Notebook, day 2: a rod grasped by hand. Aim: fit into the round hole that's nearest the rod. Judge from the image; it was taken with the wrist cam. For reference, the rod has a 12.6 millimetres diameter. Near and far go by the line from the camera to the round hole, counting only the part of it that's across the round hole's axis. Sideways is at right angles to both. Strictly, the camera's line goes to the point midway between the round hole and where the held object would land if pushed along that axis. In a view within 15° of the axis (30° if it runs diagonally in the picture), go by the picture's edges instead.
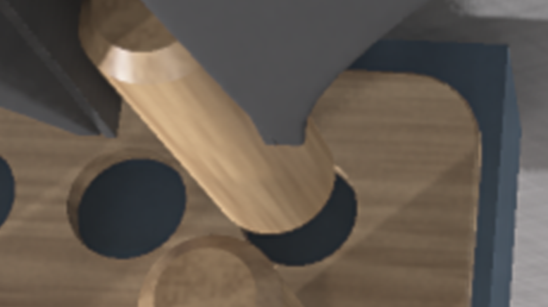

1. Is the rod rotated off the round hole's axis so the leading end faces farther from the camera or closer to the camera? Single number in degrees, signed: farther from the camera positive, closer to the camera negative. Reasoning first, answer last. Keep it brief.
Leading end at (279, 182)
30 mm back along its center line: (184, 52)
If it were straight, that would be at (202, 56)
The difference has a component of 12.6 px farther from the camera
At about 10.78 px/mm, that's 12.6 / 10.78 = 1.2 mm
Its rear end leans asin(1.2 / 30) = 2° that way, so its leading end points closer to the camera
=> -2
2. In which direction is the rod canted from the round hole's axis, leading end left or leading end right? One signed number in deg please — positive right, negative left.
2
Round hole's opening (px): (297, 210)
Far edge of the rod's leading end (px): (258, 148)
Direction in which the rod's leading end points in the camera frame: [0.04, 0.27, 0.96]
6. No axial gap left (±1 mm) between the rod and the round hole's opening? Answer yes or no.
No
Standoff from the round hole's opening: 8.8 mm
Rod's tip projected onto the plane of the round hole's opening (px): (296, 210)
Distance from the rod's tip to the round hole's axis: 0.2 mm
